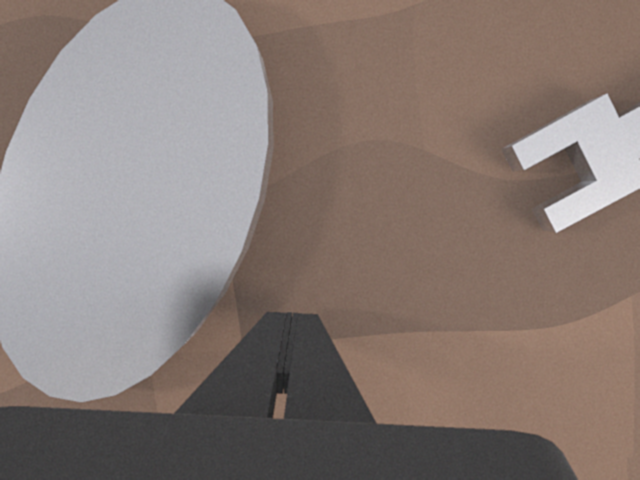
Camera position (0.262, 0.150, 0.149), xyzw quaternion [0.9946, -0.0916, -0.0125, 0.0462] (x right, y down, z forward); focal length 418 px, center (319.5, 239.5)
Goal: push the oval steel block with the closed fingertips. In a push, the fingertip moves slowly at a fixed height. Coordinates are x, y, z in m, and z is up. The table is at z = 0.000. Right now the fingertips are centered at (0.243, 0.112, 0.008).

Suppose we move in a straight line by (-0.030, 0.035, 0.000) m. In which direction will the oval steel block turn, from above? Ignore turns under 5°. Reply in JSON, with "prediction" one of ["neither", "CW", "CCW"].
{"prediction": "neither"}

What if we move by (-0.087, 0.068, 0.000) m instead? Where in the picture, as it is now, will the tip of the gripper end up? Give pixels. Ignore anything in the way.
(1, 173)

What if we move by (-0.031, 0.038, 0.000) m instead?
(180, 231)

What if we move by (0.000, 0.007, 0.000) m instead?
(288, 302)

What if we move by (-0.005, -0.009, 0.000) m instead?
(284, 350)

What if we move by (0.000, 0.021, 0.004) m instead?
(279, 264)
